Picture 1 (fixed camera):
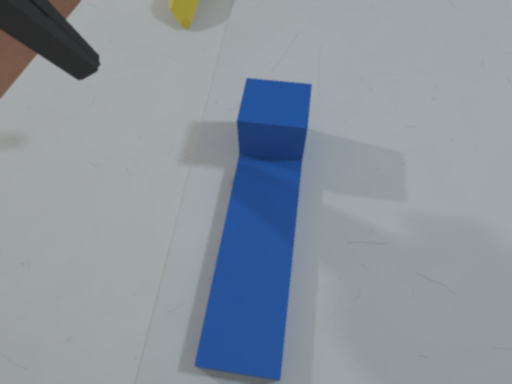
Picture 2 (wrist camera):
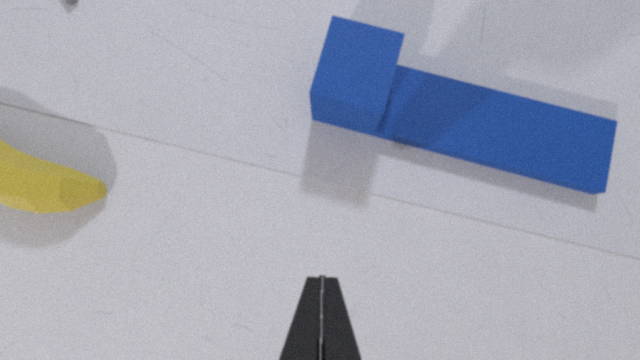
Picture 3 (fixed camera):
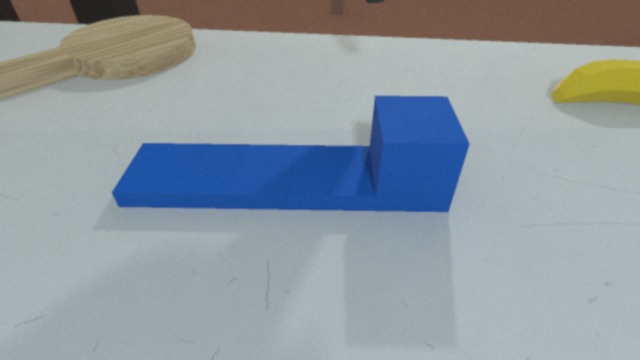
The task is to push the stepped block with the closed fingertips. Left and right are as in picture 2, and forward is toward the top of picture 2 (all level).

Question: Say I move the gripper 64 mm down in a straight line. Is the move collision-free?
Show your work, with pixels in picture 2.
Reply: Path of the gripper's tip: (322, 291) to (322, 273)
Height above the table: 59 mm to -5 mm
After 56 mm, a finger hits the table at (321, 285).
Answer: No
